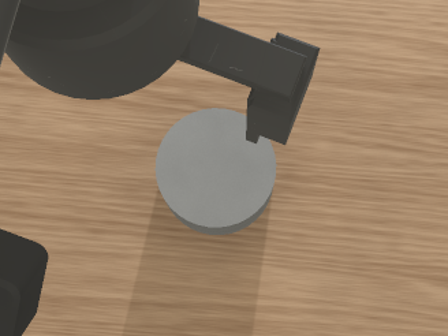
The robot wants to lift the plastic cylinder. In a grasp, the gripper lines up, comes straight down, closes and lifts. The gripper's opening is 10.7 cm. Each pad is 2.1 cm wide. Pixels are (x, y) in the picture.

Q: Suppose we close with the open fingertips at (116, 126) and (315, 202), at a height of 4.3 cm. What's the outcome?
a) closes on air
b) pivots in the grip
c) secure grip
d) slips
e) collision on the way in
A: a
